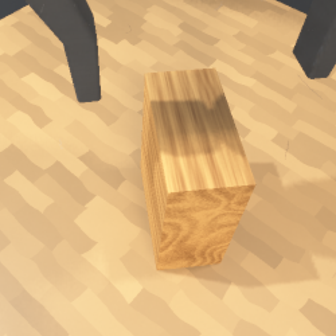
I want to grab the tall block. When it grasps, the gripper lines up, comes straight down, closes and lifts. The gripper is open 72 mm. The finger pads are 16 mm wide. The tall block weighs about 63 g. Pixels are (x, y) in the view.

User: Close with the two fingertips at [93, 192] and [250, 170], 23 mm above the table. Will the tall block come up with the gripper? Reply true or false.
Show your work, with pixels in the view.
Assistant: Way in: clear.
The fingers overlap it by 43 mm from their tips.
Width at the pads: 28 mm
Once gripped, the pads press on it head-on.
Weight: about 63 g
Center of mass: [184, 173], 3 mm horizontally from the middle of where it's gripped
The pads can hold that.
Answer: true
